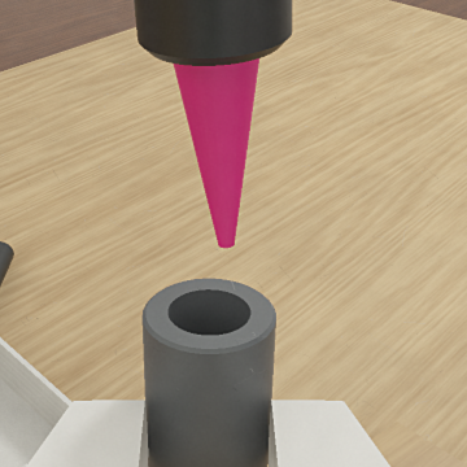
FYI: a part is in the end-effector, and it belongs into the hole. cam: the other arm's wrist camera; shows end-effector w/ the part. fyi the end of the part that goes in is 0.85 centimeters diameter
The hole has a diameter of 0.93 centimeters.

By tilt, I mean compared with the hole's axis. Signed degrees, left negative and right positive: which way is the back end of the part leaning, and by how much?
-4°
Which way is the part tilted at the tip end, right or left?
Right
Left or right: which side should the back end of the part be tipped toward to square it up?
Right
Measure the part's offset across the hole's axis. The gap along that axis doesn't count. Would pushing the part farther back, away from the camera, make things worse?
No
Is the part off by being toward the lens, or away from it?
Toward the lens, 2.8 mm.
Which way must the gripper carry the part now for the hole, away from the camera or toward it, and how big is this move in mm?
Away from the camera, 2.8 mm.
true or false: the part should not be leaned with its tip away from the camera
false
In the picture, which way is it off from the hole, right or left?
right
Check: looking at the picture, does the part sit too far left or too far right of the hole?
Too far right
